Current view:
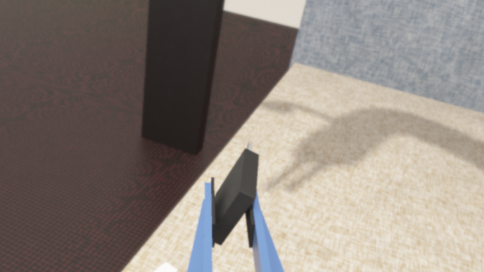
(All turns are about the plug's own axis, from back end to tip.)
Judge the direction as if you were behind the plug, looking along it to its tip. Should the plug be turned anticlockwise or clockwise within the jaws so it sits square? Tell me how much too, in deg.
24.4° anticlockwise

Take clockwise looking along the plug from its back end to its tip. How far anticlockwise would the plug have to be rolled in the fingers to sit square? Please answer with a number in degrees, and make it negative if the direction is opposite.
24.4

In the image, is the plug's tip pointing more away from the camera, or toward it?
Away
